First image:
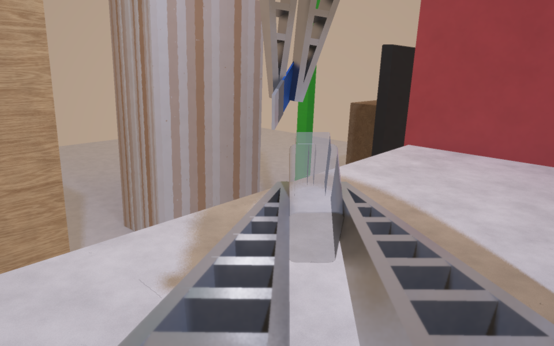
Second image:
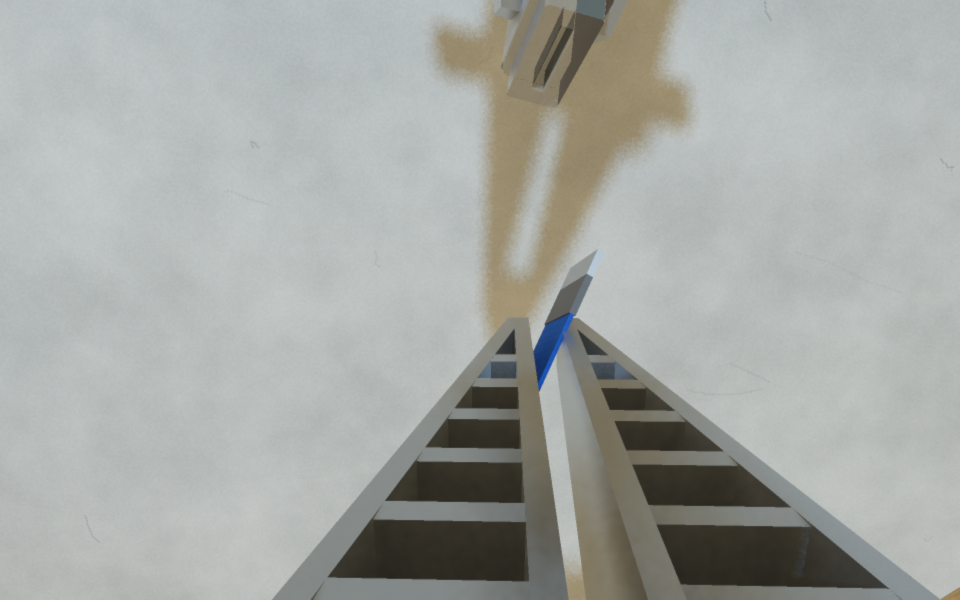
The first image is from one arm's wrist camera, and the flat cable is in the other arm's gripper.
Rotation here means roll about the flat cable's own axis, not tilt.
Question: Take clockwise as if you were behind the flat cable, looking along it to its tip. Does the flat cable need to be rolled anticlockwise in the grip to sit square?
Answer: Yes
